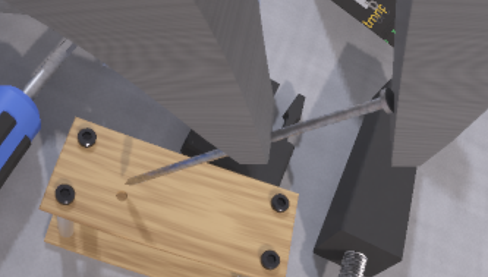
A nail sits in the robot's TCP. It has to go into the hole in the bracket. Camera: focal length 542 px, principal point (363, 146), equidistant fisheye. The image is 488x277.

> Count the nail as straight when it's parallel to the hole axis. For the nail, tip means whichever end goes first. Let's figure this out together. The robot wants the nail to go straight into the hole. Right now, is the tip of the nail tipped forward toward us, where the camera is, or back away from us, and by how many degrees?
Back away from us, 3 degrees.
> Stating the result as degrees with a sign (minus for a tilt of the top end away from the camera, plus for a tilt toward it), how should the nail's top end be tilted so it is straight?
-3°
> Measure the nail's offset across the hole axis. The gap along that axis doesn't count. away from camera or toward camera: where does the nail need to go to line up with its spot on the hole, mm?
toward camera, 2.7 mm
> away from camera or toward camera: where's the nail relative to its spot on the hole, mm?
away from camera, 2.7 mm
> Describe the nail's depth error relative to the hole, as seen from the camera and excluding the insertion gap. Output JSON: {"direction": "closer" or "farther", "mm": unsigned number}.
{"direction": "farther", "mm": 2.7}
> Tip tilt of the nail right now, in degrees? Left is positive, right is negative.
+31°
